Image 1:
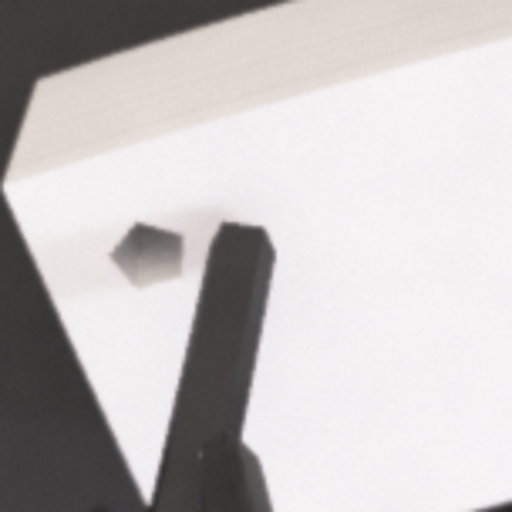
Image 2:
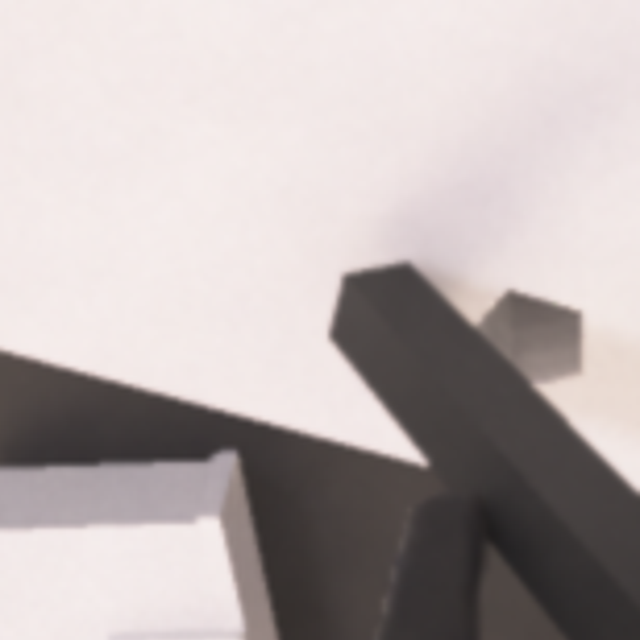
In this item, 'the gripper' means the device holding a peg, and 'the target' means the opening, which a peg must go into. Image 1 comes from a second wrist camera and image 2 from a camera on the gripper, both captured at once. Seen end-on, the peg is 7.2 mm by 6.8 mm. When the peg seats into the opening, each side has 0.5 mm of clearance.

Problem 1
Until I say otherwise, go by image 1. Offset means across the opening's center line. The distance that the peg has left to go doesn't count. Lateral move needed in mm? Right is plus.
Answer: -10.1 mm

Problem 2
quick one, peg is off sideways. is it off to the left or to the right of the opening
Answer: to the right

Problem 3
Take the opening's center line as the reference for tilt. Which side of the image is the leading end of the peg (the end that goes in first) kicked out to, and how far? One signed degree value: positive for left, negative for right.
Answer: -13.6°

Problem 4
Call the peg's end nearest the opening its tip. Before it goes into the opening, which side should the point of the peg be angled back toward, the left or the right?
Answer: It should be angled back toward the left.

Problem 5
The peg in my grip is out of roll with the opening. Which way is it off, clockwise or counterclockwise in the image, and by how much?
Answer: Counterclockwise, by 18.4°.

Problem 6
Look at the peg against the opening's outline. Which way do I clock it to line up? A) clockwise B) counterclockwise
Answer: A

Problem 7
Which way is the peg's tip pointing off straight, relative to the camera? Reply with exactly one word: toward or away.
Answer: toward

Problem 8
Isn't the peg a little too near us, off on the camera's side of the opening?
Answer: Yes
